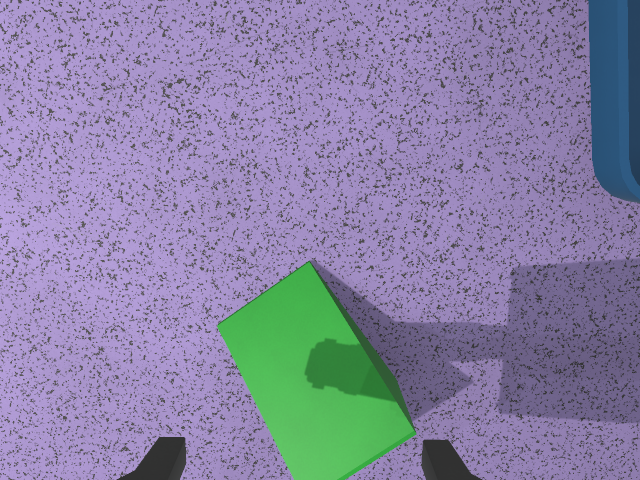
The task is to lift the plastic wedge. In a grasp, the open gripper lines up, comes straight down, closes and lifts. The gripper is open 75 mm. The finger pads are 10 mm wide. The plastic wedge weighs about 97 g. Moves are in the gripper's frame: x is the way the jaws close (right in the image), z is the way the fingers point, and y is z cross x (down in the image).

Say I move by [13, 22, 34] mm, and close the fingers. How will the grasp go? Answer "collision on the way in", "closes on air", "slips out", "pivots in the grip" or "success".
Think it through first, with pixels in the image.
Open fingertips: [242, 445] and [430, 447]
Their height above the table: 52 mm
Way in: clear.
Between the pads: nothing. They close 5 mm short of it.
Answer: closes on air

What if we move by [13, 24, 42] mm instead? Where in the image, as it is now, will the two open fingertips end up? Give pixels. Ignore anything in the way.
[244, 438] and [424, 440]

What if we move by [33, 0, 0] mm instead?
[290, 452] and [524, 454]

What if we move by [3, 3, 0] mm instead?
[197, 458] and [432, 460]

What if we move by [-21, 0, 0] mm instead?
[118, 450] and [356, 452]

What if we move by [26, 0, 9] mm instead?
[271, 434] and [492, 437]
